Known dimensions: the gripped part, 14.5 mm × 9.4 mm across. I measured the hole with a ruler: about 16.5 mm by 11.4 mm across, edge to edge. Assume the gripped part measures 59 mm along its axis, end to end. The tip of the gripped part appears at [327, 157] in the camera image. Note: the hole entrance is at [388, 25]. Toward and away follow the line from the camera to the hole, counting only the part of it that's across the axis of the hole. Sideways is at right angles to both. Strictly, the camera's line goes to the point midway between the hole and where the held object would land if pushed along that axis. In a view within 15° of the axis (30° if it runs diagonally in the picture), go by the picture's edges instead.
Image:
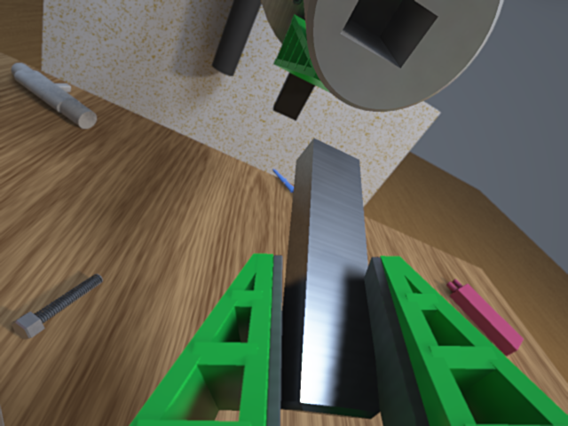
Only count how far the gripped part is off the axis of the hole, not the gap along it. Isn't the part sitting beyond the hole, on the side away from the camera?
Yes
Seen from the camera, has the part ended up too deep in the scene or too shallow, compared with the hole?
Too deep
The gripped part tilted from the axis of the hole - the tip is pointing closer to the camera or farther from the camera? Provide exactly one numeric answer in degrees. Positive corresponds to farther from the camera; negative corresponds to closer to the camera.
-7
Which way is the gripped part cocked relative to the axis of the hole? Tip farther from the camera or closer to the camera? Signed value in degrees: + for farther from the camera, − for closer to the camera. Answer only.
-7
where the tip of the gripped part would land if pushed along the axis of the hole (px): [326, 148]
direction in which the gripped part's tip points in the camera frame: [0.09, -0.81, 0.57]
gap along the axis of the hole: 4.4 mm
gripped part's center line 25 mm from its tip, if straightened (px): [336, 224]
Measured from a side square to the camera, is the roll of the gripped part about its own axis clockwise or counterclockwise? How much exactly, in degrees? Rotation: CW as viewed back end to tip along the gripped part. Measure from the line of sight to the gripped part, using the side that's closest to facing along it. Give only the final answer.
33 degrees clockwise
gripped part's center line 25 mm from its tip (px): [326, 234]
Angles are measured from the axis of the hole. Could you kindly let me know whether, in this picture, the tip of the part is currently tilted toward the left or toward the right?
The tip is tilted toward the right.
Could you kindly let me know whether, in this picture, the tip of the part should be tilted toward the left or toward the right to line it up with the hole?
The tip should be tilted toward the left.
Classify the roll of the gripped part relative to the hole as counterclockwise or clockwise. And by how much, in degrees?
2 degrees clockwise
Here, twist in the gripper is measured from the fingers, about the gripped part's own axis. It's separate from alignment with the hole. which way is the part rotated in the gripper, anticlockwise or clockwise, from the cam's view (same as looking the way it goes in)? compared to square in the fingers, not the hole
clockwise
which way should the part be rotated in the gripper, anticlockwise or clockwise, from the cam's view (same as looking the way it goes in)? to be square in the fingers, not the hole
anticlockwise
